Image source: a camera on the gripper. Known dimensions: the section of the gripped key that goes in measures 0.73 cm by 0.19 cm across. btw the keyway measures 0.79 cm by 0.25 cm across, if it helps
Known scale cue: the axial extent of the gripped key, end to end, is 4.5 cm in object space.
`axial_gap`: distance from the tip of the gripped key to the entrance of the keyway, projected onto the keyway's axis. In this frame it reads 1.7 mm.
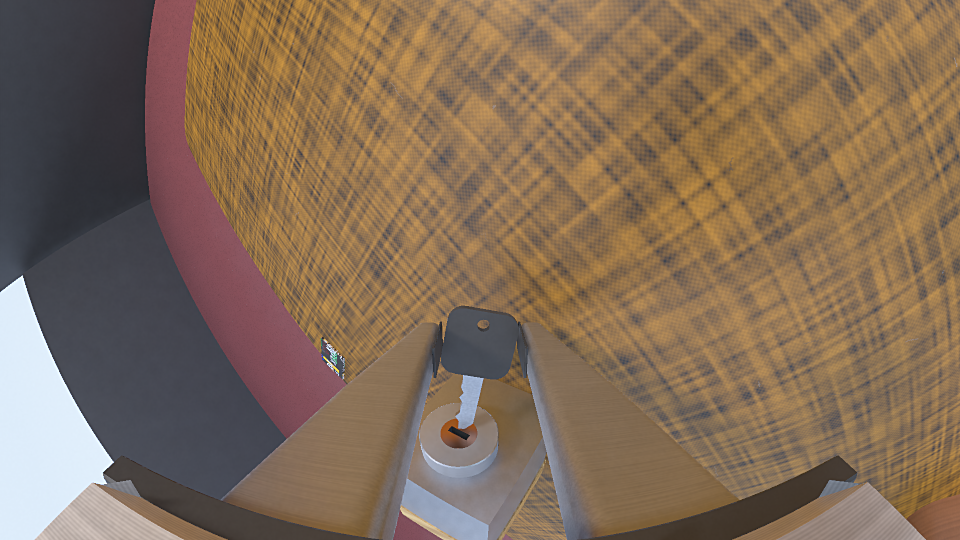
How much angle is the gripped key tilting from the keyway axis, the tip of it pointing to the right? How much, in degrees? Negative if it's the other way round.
-13

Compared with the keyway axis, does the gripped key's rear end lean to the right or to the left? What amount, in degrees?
13° right

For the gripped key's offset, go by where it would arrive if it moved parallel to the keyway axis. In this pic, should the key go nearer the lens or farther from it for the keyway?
Nearer

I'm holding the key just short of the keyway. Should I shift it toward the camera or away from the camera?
I should shift it toward the camera.

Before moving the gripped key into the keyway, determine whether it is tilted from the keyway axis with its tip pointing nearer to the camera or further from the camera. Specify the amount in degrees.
20° nearer

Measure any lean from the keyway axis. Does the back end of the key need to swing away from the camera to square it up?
No

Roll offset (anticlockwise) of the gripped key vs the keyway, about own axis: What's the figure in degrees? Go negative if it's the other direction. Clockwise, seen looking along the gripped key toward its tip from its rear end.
31

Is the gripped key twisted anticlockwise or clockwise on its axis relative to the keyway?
Anticlockwise
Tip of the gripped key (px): [461, 427]
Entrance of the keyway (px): [458, 433]
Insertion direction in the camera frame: [0.00, 0.85, 0.52]
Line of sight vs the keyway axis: 32°
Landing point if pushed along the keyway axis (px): [461, 429]
